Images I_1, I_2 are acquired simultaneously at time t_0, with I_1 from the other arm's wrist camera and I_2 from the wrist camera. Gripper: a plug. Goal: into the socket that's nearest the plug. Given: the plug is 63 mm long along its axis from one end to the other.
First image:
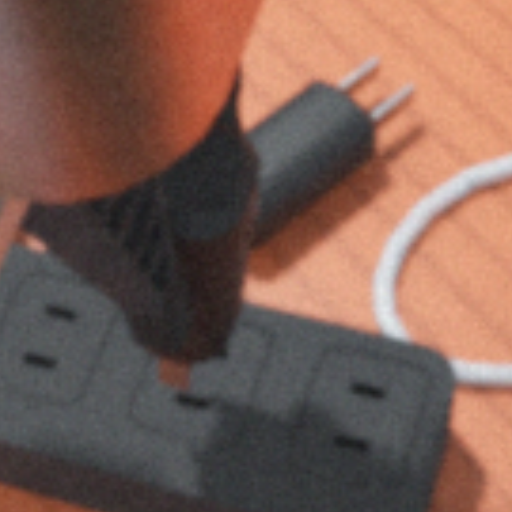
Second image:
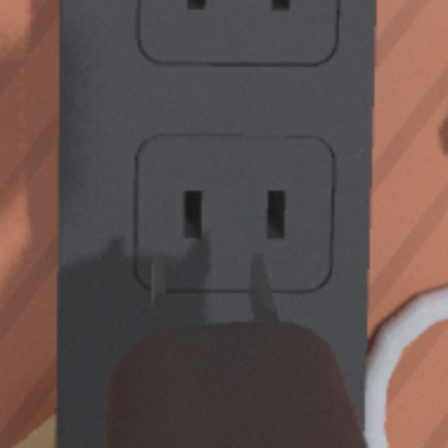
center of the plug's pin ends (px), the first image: (185,358)
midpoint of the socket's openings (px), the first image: (201,376)
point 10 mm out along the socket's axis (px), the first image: (197,353)
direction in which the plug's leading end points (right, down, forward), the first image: [-0.09, 0.55, 0.83]
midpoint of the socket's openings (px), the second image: (234,214)
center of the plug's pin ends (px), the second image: (206,275)
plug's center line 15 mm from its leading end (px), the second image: (221,372)
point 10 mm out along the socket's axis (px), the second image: (240,252)
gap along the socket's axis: 16.0 mm
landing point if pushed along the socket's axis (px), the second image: (201,212)
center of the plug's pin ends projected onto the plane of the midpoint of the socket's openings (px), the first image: (192,395)
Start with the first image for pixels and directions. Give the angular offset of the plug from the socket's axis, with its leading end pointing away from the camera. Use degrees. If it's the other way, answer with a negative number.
0
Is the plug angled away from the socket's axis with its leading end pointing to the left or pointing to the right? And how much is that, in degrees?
left, 8 degrees
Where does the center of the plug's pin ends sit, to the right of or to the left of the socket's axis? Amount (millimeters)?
left, 2.6 mm
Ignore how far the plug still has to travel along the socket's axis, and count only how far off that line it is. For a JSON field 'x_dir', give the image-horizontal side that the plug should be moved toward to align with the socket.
right
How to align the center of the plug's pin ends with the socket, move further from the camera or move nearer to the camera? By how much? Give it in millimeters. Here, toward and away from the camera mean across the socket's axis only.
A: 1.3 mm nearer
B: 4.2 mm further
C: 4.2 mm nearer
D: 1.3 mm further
B
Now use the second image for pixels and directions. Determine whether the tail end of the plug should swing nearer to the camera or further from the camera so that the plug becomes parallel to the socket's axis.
nearer
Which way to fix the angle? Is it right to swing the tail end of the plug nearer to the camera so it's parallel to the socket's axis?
yes
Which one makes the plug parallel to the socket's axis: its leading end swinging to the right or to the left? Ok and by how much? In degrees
right, 3 degrees
